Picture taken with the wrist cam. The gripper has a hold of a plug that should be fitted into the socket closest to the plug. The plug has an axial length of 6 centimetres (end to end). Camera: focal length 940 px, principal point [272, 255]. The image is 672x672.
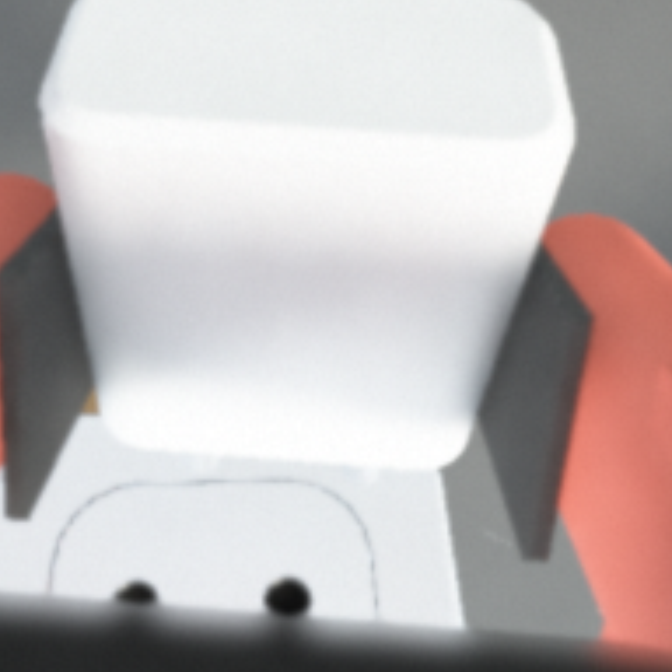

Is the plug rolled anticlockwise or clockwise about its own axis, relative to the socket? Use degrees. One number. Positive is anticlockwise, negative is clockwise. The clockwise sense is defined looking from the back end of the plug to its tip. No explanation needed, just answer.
-6

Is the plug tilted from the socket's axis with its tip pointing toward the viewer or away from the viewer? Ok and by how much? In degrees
toward, 2°

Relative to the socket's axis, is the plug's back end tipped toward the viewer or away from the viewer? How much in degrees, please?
away, 2°

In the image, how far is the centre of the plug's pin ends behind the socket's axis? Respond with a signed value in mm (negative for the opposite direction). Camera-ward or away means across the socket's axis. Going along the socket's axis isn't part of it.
10.3

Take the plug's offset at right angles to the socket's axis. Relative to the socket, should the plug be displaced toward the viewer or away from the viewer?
Toward the viewer

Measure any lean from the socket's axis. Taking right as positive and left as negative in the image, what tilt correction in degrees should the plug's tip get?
2°

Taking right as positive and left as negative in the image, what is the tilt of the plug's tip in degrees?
-2°
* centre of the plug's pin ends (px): [279, 464]
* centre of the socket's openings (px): [211, 602]
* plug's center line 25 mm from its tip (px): [288, 339]
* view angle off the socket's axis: 19°
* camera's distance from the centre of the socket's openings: 12.5 cm
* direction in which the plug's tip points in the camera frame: [-0.03, 0.66, 0.75]
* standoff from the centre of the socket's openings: 15.6 mm
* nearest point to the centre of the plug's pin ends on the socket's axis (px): [205, 553]
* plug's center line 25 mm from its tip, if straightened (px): [282, 347]
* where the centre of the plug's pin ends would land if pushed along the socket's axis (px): [278, 519]
